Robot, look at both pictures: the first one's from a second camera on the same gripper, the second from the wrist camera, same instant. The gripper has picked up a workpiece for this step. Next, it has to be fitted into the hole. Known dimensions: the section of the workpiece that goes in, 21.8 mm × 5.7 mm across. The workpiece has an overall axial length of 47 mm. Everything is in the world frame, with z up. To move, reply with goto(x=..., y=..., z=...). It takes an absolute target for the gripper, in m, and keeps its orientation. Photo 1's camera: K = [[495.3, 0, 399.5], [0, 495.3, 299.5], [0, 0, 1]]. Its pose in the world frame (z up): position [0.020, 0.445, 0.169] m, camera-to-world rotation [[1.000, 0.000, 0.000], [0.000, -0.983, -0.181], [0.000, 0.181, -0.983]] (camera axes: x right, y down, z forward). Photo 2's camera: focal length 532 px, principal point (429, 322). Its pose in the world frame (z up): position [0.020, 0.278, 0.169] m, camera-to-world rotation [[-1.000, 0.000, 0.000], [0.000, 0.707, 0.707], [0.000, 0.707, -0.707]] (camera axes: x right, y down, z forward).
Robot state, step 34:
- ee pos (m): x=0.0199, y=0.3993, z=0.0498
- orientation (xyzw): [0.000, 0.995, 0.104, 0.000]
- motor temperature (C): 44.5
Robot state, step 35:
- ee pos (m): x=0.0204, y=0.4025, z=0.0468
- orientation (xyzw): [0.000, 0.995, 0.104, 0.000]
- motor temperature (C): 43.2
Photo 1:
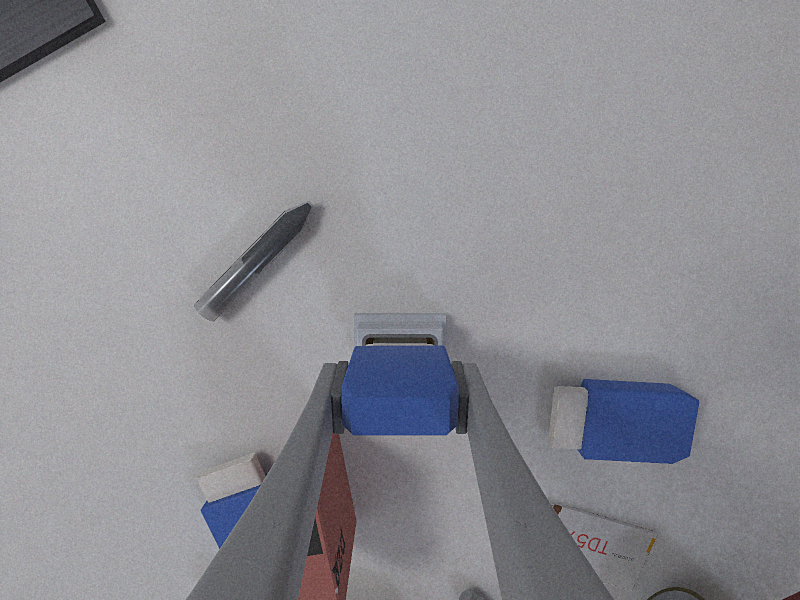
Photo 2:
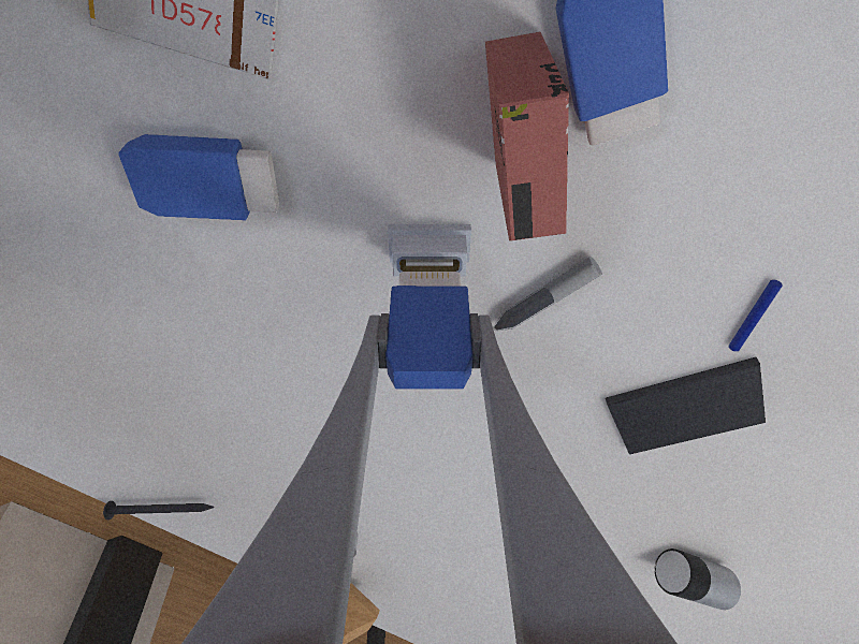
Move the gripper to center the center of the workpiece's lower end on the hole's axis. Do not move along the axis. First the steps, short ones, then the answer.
Now at x=0.0204, y=0.4025, z=0.0468
Move by x=0.0000, y=0.0001, z=0.0000
x: 0.0204 + 0.0000 = 0.0204
y: 0.4025 + 0.0001 = 0.4026
z: 0.0468 + 0.0000 = 0.0468
Answer: goto(x=0.0204, y=0.4026, z=0.0468)
